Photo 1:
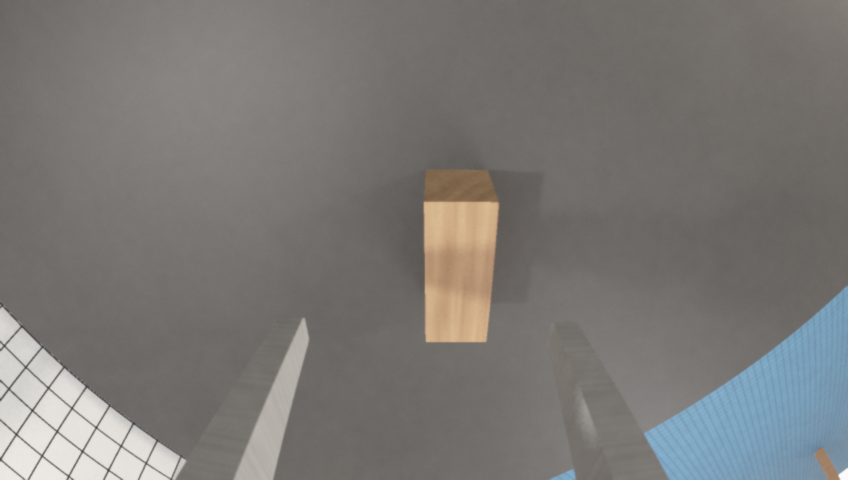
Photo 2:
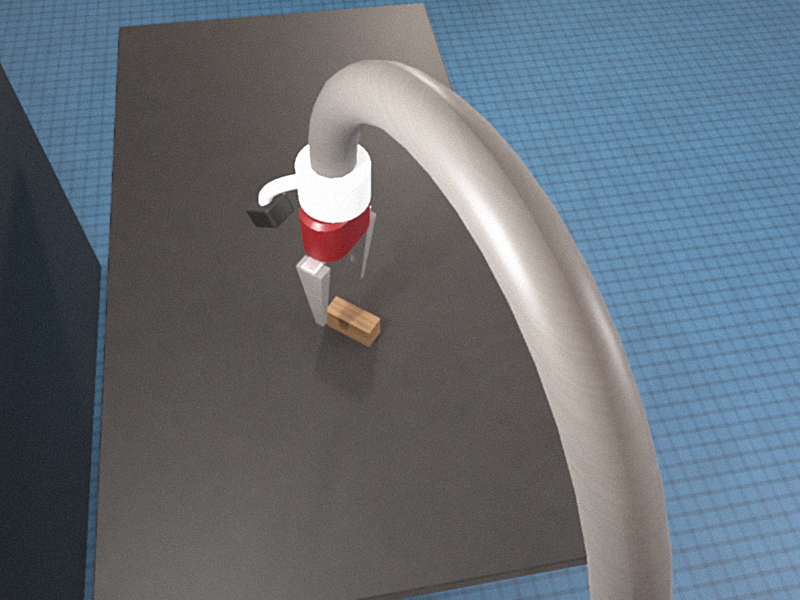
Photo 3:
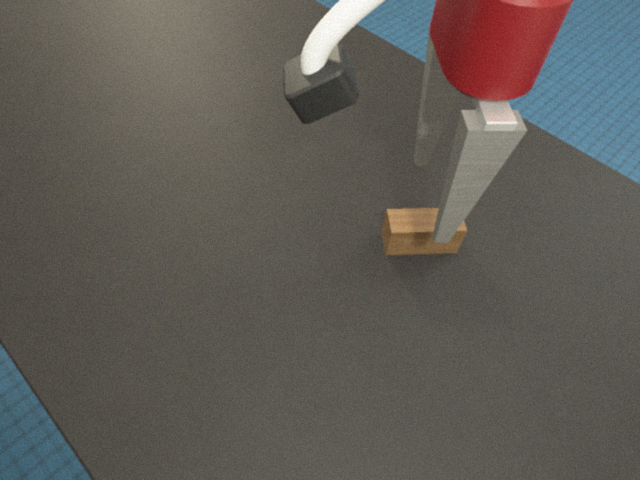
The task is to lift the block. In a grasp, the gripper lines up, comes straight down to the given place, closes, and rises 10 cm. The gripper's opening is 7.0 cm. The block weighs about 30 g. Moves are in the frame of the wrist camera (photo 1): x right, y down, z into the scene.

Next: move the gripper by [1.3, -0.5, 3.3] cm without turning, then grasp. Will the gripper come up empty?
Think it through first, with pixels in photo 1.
Open fingertips: [366, 295] and [557, 297]
Their height above the table: 3.9 cm
Way in: clear.
Between the pads: nothing. They close 0.7 cm short of it.
Answer: Yes.

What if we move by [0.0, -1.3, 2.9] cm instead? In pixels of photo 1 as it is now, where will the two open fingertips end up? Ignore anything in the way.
[328, 274] and [526, 277]

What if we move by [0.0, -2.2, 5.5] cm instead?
[341, 248] and [511, 250]
